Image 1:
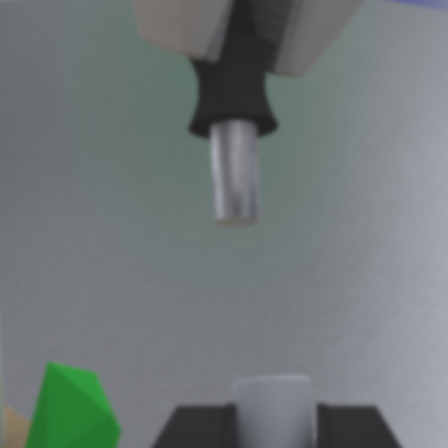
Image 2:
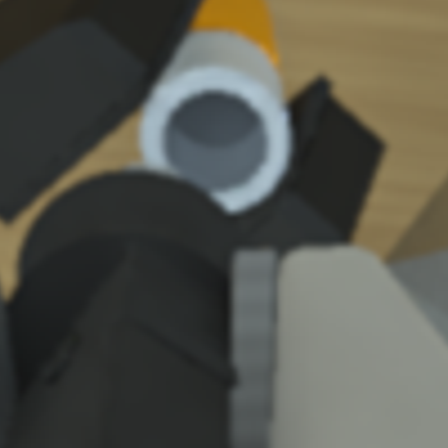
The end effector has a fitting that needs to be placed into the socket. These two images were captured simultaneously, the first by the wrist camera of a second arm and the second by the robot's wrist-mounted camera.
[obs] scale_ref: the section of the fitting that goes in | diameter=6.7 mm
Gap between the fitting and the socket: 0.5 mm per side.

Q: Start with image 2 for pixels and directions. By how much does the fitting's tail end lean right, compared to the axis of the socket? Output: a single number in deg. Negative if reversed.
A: -0.4

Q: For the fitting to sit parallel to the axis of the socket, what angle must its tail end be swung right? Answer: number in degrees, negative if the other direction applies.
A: +0.4

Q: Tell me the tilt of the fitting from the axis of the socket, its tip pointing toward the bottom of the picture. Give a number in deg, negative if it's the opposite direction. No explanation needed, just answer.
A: -1.0

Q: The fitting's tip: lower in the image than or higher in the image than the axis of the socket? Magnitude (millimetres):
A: Higher, 1 mm

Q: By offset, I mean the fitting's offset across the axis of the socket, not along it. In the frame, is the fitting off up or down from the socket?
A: up

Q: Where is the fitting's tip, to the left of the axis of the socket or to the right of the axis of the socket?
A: Left
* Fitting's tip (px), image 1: (237, 222)
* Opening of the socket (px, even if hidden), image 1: (271, 379)
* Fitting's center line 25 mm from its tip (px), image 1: (230, 56)
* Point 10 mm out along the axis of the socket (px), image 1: (267, 309)
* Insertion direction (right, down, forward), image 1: [0.05, 0.98, -0.21]
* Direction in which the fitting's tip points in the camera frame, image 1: [0.05, 0.98, -0.19]
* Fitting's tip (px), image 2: (146, 213)
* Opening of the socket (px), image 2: (215, 142)
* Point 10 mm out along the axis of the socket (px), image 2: (216, 176)
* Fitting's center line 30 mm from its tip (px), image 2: (126, 386)
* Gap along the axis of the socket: 22 mm
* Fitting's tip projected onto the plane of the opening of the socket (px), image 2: (155, 131)
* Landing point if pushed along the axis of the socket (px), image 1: (244, 379)

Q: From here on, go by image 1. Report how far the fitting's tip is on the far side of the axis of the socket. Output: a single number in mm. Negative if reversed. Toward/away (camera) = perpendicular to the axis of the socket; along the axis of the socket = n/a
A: -2

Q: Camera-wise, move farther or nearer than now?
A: Farther

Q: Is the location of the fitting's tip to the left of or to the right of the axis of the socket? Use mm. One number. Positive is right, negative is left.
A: -4
